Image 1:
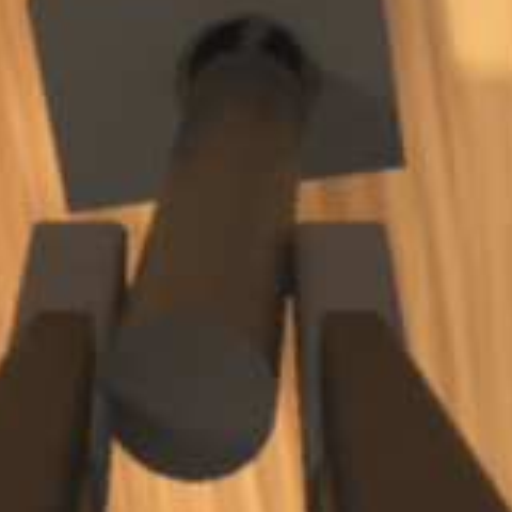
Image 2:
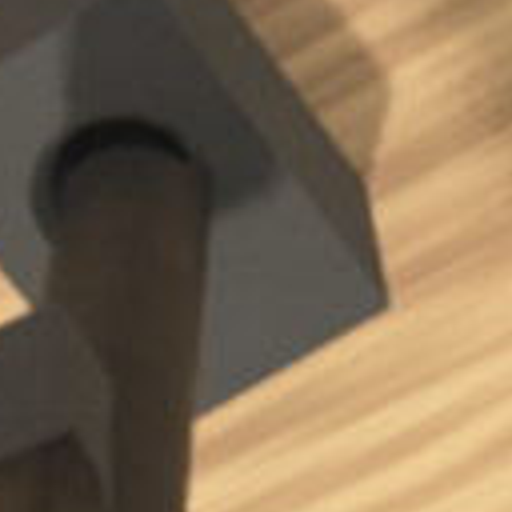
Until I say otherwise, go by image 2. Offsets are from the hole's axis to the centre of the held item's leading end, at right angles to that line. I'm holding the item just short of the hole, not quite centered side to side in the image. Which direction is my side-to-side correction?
Leftward.
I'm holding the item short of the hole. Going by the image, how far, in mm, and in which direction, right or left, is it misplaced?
1.2 mm, right
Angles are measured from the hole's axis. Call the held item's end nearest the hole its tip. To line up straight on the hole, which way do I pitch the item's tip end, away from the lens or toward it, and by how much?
Away from the lens, 9°
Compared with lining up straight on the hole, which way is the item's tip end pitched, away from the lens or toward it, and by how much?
Toward the lens, 9°
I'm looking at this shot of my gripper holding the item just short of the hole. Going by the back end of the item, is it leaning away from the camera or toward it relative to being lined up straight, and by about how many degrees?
Away from the camera, 9°
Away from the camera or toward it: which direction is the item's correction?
Away from the camera.
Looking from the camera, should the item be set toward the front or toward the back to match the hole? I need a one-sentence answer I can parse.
It should be set toward the back.
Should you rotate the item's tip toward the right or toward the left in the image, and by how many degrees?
Toward the left, 3°
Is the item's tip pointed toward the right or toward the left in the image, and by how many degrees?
Toward the right, 3°
